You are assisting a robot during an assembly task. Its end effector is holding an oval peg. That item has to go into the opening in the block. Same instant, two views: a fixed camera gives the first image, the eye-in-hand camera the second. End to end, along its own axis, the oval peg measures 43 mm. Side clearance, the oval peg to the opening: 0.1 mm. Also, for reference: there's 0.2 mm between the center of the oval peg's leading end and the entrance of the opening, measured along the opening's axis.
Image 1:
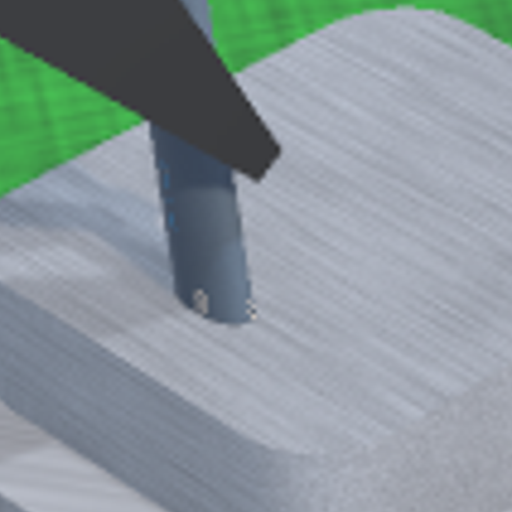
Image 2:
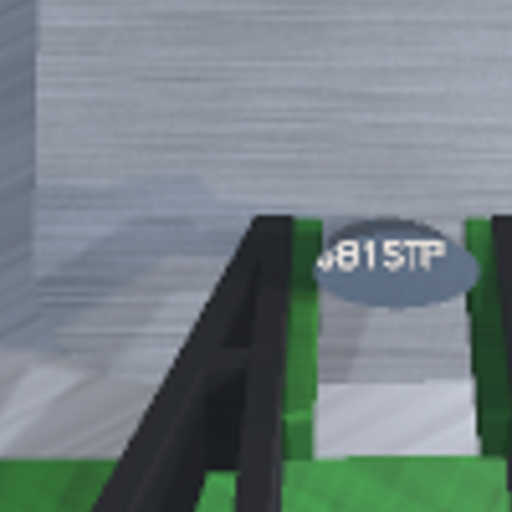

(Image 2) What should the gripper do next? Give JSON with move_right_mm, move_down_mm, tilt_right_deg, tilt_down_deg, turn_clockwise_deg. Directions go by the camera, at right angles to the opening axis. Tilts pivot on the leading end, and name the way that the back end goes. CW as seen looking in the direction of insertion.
{"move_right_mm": -0.1, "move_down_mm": 0.0, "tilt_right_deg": 0, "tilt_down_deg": -1, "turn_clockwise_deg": 0}
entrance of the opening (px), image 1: (214, 300)
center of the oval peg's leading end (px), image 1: (214, 299)
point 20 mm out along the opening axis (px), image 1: (193, 150)
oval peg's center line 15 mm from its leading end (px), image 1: (197, 187)
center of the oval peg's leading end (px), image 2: (388, 247)
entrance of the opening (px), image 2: (388, 247)
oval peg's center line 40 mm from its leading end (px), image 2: (396, 268)
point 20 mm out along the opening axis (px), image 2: (392, 254)
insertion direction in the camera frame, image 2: [-0.07, 0.06, 1.00]
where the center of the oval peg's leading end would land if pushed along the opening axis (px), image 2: (388, 247)
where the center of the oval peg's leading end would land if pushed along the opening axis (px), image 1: (214, 300)
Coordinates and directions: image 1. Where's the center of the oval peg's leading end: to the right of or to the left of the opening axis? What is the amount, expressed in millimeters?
0.0 mm
